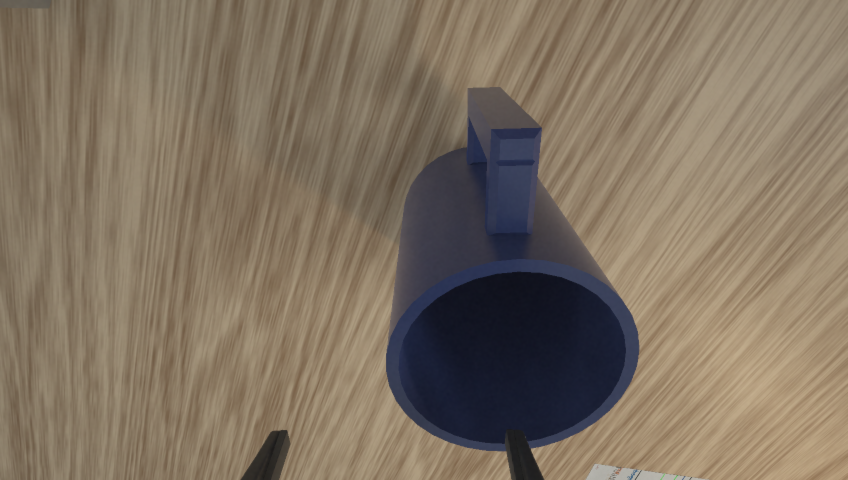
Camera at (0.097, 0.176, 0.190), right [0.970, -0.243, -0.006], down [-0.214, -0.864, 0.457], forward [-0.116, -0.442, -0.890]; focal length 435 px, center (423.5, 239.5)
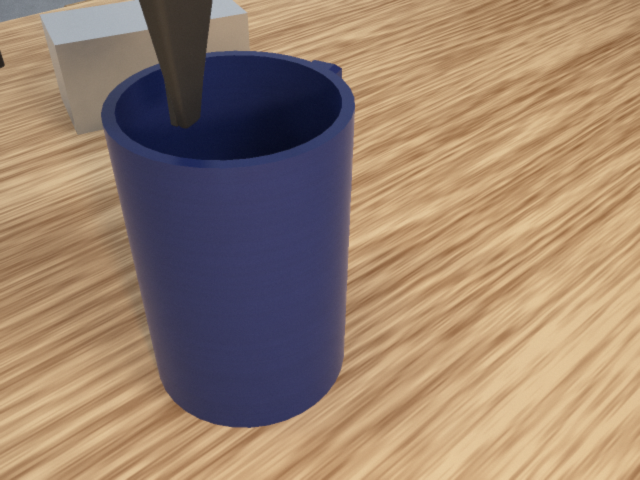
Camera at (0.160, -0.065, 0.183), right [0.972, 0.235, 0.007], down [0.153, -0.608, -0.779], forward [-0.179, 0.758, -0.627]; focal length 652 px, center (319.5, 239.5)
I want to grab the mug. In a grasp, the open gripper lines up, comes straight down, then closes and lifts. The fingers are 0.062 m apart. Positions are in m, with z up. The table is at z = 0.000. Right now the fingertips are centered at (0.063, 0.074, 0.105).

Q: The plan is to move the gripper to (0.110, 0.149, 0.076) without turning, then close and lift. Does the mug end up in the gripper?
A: Yes
